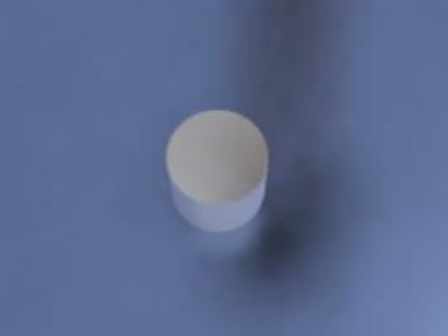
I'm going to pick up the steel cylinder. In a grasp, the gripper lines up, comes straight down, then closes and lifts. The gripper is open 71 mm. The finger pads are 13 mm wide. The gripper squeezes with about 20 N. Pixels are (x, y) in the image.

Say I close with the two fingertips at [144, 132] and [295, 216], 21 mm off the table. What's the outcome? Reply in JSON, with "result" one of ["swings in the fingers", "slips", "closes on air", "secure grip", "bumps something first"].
{"result": "secure grip"}
